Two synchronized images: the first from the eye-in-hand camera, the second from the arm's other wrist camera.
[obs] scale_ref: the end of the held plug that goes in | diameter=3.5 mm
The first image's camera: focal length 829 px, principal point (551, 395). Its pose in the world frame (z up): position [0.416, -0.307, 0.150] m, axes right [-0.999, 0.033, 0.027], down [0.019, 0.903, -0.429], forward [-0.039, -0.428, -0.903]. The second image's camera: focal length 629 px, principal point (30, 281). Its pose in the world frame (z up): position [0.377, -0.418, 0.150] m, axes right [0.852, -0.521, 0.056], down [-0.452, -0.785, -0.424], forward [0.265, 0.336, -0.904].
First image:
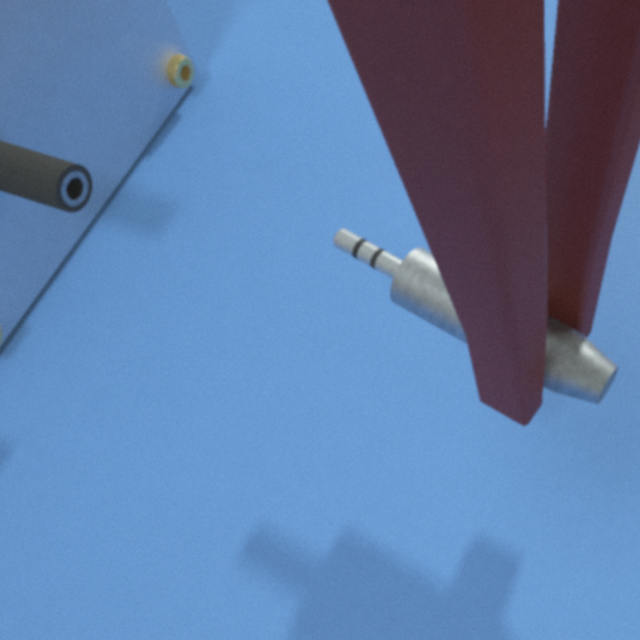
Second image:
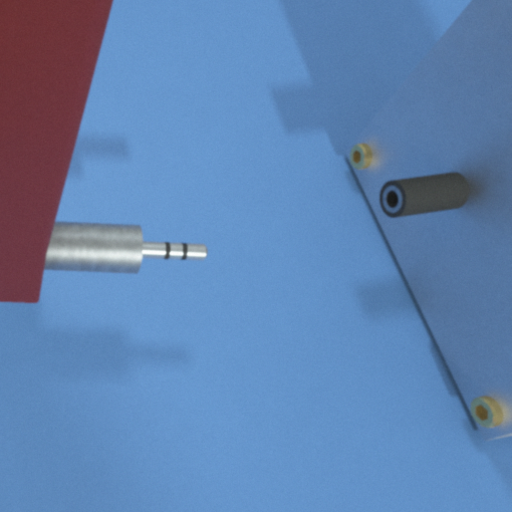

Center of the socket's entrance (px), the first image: (74, 188)
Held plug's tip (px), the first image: (338, 236)
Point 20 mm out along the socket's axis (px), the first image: (182, 222)
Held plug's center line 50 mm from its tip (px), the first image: (604, 383)
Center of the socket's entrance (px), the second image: (392, 199)
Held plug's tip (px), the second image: (205, 252)
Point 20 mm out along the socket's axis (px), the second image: (307, 211)
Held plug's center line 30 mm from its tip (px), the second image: (59, 246)
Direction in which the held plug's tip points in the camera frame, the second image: [1.00, 0.04, 0.03]
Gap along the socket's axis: 44.8 mm
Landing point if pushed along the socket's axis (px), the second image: (403, 223)
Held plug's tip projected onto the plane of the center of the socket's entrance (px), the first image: (95, 162)

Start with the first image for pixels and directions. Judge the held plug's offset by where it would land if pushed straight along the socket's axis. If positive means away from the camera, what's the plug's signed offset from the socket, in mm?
+3.1 mm

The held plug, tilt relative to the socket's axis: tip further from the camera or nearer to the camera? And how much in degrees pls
Further, 5°

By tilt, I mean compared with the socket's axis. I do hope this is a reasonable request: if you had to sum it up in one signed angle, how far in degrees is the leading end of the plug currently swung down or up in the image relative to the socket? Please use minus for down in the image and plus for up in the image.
+11°
